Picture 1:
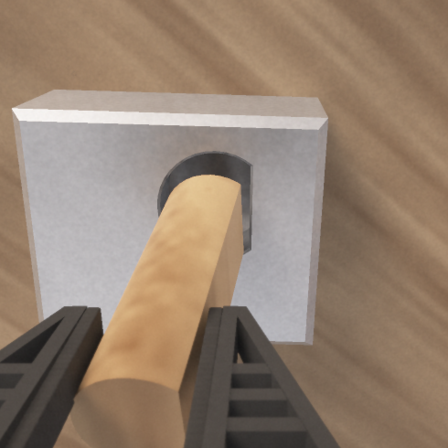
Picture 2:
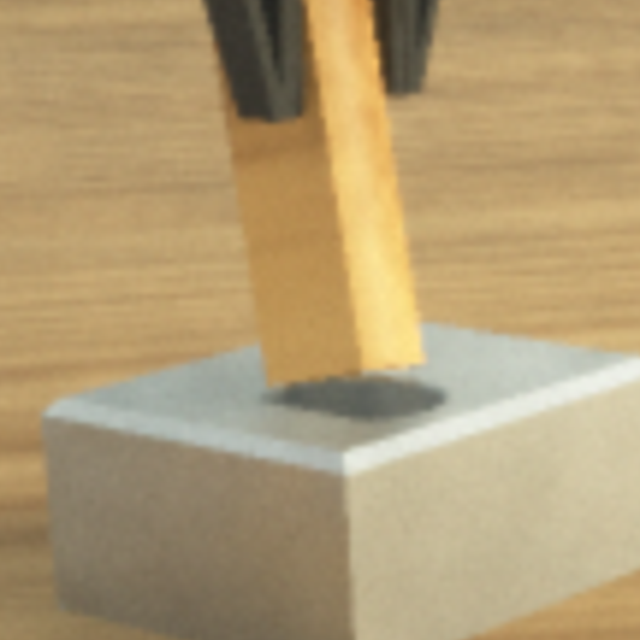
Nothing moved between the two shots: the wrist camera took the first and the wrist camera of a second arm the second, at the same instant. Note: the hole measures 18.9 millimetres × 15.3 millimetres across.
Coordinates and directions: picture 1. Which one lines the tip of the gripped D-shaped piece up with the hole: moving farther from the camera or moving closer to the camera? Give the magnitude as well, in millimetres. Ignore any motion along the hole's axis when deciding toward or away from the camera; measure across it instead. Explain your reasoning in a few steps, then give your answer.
Picture 1: tip at (214, 218), hole at (215, 208)
Picture 2: tip at (345, 375), hole at (353, 398)
Let g be the gap along the axis, d the offset away from picture 1's camera, and s the offset to the right in picture 1
s ≈ 0.2 mm
In picture 1 it looks 1.7 mm out along the axis: 0.33 g + 0.94 d = 1.7
In picture 2 it looks 2.5 mm out along the axis: 0.97 g + 0.2 d - 0.14 s = 2.5
Solving: g = 2.4 mm, d = 1.0 mm
Answer: 1.0 mm closer

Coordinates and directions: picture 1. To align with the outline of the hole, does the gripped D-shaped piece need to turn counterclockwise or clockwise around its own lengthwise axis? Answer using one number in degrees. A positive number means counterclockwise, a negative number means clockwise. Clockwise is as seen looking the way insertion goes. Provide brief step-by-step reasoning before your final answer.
Across its tip, its midline runs from (176, 216) to (252, 220)
Matched to the hole, that would run from (176, 215) to (252, 221)
So it's rolled about 2° counterclockwise
Answer: -2

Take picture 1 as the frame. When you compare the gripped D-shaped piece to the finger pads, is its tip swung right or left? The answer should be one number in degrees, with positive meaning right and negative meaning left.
7

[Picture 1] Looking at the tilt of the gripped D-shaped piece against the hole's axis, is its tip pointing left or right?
right

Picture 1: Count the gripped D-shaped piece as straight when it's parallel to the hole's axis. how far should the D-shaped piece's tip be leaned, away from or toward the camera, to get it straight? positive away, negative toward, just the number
+15°

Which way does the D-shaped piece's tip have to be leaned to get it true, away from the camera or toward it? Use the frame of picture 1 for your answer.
Away
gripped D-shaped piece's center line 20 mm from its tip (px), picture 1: (187, 296)
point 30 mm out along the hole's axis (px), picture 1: (196, 285)
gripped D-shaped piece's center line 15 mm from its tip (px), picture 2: (323, 232)
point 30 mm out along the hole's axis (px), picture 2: (339, 111)
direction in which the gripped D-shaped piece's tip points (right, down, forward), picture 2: [0.14, 0.98, 0.10]
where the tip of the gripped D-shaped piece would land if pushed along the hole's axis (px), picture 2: (346, 397)
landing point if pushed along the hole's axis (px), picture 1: (215, 213)
